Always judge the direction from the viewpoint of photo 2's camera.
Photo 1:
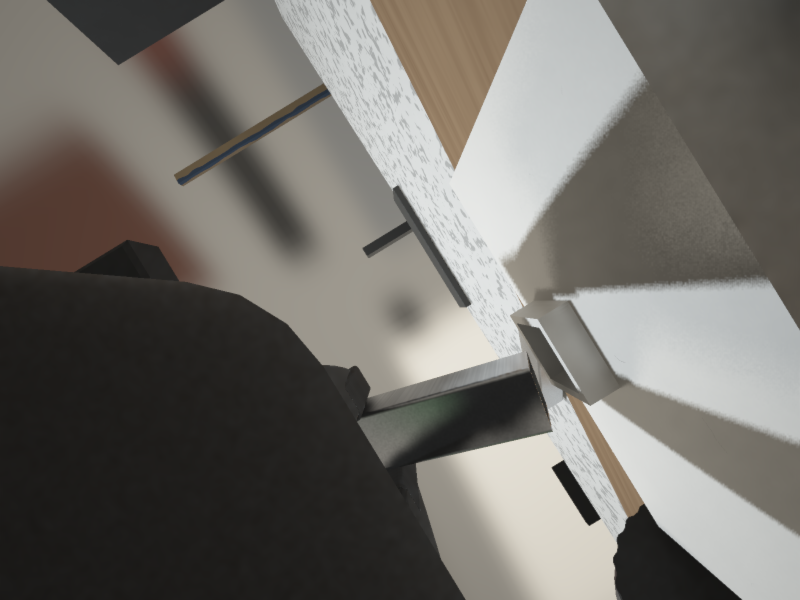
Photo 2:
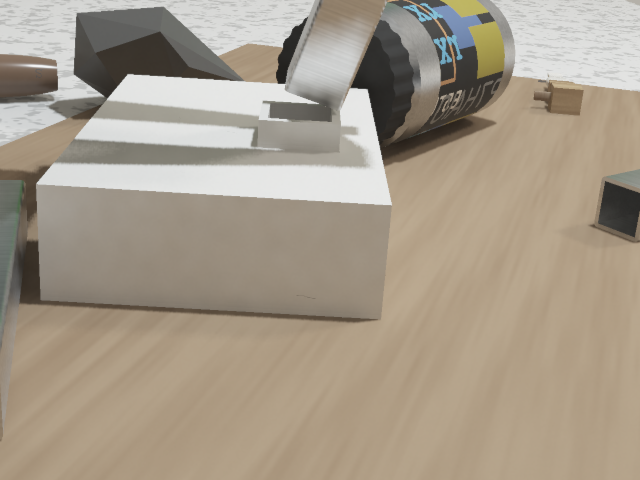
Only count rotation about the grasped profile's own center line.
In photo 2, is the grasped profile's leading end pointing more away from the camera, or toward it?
away
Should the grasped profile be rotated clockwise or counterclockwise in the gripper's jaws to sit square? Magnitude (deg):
2° clockwise
